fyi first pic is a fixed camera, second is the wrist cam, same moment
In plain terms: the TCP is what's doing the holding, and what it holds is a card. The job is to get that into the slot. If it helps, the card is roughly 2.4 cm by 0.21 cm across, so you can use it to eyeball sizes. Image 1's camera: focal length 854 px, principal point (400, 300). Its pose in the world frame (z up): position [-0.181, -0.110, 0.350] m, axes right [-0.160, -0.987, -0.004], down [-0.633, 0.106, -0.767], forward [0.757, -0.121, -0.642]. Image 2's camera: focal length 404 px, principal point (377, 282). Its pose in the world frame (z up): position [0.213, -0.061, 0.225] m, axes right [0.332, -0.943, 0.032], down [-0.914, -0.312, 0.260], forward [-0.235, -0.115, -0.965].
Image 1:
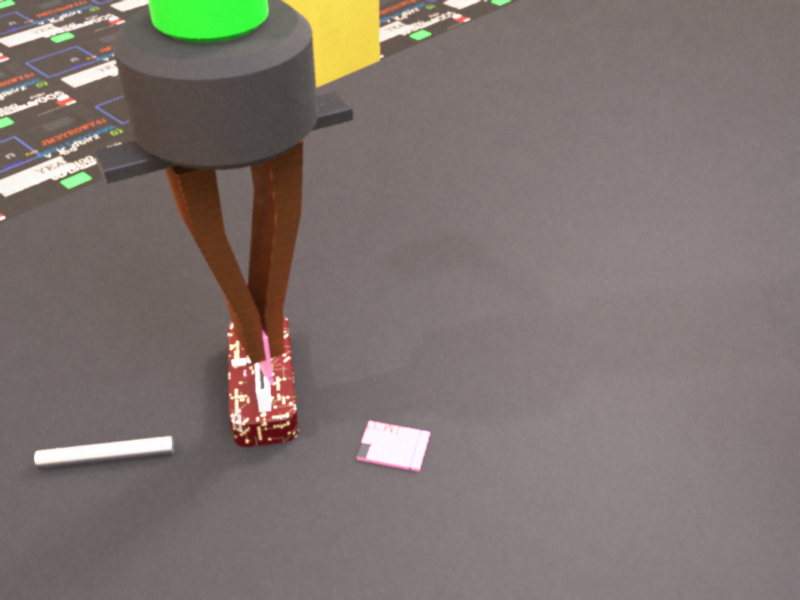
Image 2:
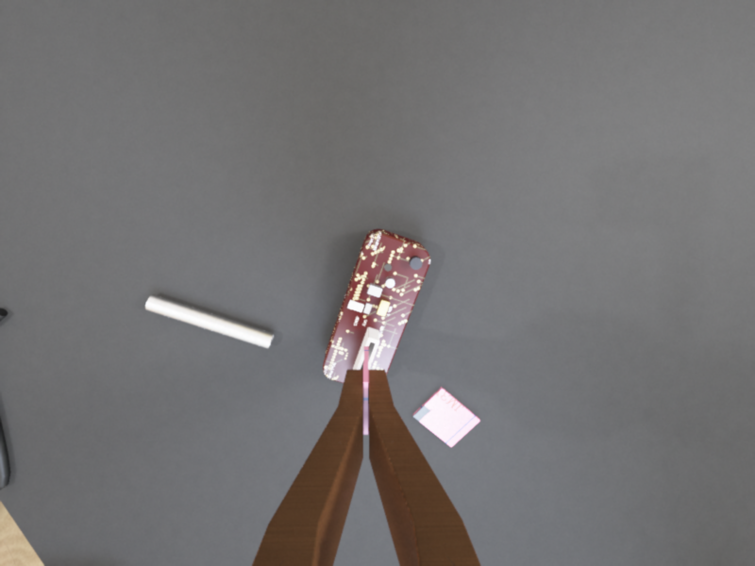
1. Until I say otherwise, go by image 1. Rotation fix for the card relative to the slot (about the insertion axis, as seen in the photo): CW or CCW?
CW
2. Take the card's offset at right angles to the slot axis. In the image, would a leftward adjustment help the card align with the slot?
Yes
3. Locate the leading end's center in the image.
(262, 368)
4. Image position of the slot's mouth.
(261, 372)
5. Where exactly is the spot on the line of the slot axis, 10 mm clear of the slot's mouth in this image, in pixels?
(259, 357)
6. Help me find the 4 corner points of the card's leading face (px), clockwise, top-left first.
(252, 354), (256, 352), (273, 383), (269, 385)
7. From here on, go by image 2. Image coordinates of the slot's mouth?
(364, 365)
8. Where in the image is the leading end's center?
(366, 368)
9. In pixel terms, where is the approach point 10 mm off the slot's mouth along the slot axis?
(364, 375)
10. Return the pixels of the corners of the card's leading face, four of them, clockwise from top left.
(364, 345), (368, 345), (368, 391), (364, 391)
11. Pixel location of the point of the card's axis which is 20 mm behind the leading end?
(366, 392)
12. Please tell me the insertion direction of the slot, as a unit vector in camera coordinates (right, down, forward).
[-0.03, -0.26, 0.97]
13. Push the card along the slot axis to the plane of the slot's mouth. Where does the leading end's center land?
(366, 366)
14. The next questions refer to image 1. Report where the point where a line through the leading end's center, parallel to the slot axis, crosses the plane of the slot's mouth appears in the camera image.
(263, 372)
